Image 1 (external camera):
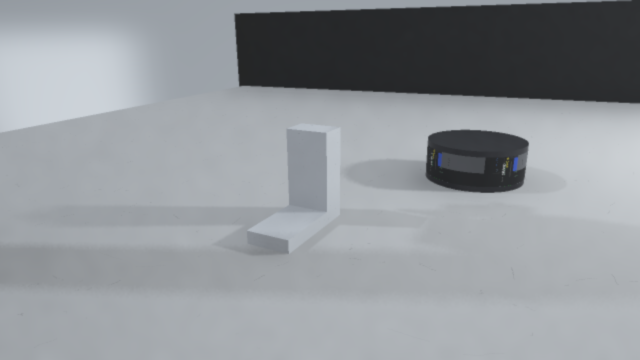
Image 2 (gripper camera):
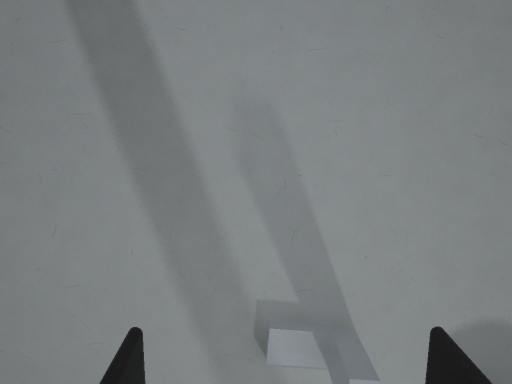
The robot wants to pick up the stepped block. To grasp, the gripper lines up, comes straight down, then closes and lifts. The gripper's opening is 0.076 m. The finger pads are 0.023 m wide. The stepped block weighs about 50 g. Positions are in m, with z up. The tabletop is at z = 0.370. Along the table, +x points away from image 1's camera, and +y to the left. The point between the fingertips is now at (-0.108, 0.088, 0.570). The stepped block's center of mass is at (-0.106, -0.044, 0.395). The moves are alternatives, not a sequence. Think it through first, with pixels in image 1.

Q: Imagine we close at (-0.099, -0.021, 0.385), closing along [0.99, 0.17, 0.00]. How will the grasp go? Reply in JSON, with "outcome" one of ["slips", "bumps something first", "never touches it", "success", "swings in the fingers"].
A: Open fingertips: (273, 181) and (281, 217)
Their height above the table: 0.015 m
Way in: clear.
The fingers overlap it by 0.050 m from their tips.
They meet a corner or a slope.
That's too steep for friction to hold.
Answer: {"outcome": "slips"}

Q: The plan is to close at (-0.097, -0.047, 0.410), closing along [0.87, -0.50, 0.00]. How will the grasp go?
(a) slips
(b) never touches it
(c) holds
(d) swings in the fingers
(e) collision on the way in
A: Open fingertips: (281, 176) and (337, 150)
Their height above the table: 0.040 m
Way in: clear.
The fingers overlap it by 0.025 m from their tips.
Width at the pads: 0.020 m
Once gripped, the pads press on it head-on.
Weight: about 50 g
Center of mass: (308, 186), 0.010 m horizontally from the middle of where it's gripped
The pads can hold that.
Answer: c

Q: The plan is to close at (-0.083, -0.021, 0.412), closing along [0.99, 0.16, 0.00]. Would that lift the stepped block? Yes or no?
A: Open fingertips: (274, 143) and (282, 170)
Their height above the table: 0.042 m
Way in: clear.
The fingers overlap it by 0.023 m from their tips.
They meet a corner or a slope.
That's too steep for friction to hold.
Answer: No
